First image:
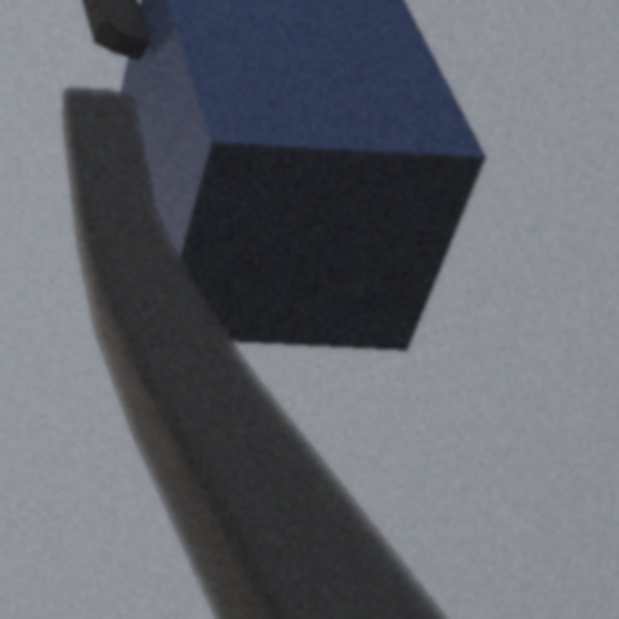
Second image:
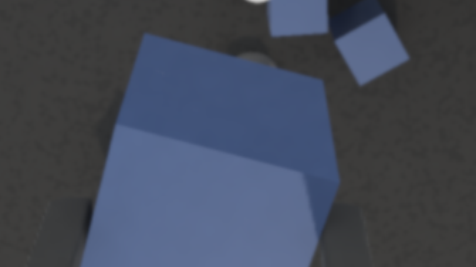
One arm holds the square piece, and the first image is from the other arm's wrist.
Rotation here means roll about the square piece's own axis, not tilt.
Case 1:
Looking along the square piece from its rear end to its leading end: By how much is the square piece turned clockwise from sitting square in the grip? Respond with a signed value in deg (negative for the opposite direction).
15
